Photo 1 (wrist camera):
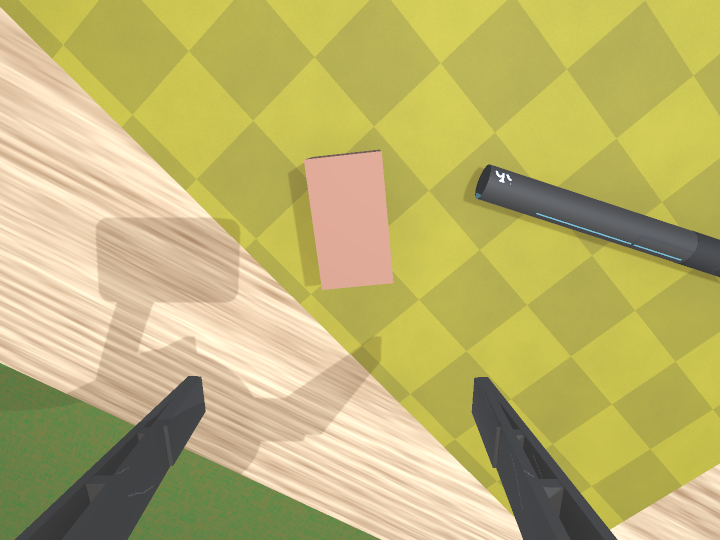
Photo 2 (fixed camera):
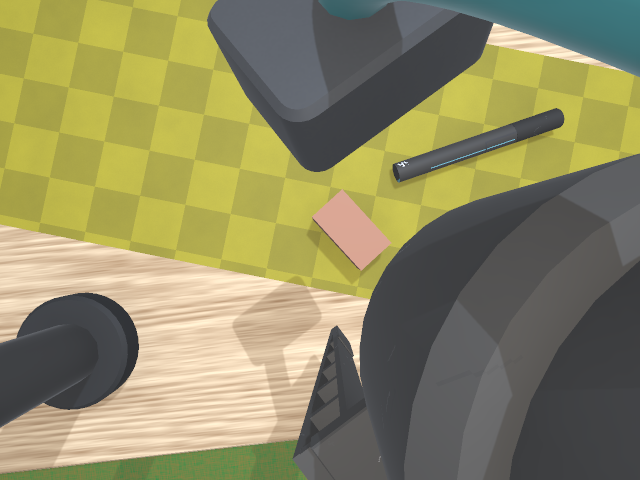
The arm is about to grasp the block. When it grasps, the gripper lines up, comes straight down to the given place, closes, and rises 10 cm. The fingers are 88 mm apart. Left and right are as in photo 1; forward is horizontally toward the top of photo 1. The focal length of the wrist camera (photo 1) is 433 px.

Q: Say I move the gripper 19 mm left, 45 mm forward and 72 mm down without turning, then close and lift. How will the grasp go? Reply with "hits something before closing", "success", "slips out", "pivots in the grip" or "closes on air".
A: success
